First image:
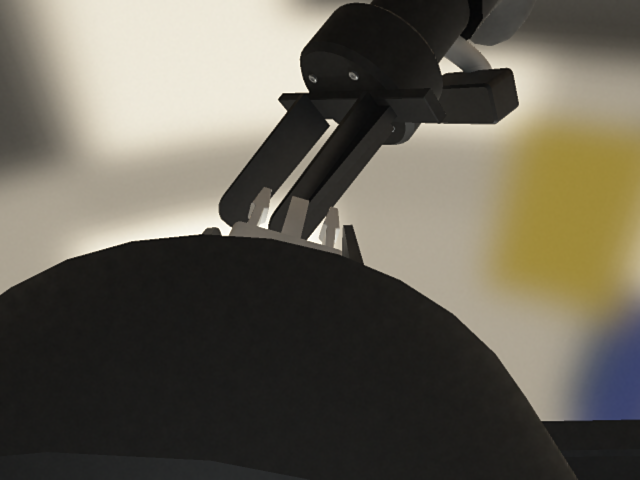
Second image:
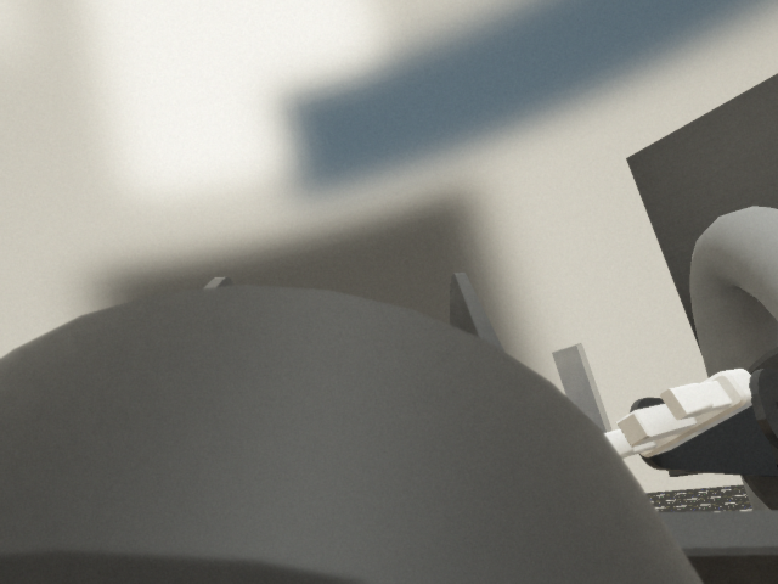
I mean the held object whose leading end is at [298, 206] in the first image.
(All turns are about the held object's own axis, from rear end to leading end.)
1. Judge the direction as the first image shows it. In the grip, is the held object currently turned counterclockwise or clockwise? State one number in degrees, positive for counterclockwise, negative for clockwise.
-17
